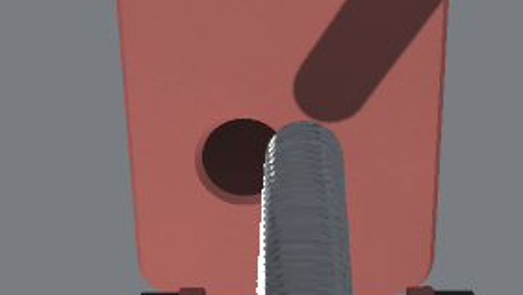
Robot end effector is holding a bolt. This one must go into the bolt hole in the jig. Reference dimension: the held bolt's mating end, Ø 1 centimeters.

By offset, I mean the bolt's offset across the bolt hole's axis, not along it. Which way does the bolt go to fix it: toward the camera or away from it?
Away from the camera, 5.6 mm.
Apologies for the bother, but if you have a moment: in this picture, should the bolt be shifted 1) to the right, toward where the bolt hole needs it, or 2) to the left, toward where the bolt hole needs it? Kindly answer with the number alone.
2
